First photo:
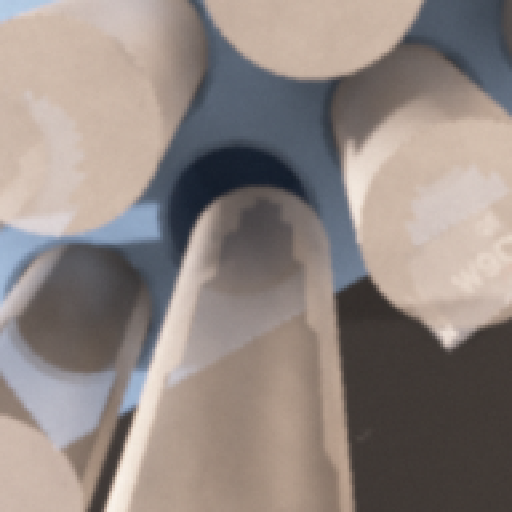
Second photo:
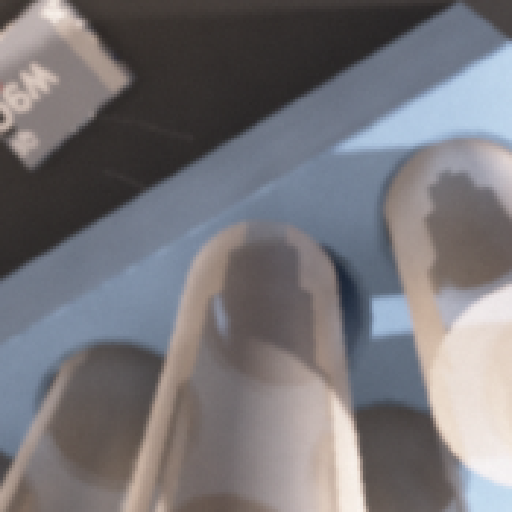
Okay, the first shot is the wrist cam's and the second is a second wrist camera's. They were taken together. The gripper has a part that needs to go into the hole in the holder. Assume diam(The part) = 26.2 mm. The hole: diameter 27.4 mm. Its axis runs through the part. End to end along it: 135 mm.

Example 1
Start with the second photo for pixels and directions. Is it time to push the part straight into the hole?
Not yet. Shift the part 4.5 mm right and 5.7 mm away from the camera. Then push it straight in.

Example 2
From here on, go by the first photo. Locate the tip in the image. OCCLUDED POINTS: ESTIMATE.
(260, 252)

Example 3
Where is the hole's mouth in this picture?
(238, 218)

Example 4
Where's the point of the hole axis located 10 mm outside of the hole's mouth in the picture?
(236, 233)

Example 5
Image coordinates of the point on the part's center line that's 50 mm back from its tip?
(249, 353)

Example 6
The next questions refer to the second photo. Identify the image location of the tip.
(262, 291)

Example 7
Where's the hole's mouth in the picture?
(286, 319)

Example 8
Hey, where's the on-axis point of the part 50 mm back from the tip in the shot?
(254, 405)

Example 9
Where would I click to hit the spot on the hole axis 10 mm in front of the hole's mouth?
(285, 339)

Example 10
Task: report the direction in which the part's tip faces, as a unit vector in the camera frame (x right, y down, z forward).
[-0.01, -0.31, 0.95]

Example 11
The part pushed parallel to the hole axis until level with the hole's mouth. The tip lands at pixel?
(263, 287)

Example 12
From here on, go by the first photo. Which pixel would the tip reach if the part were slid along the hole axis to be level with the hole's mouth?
(260, 249)
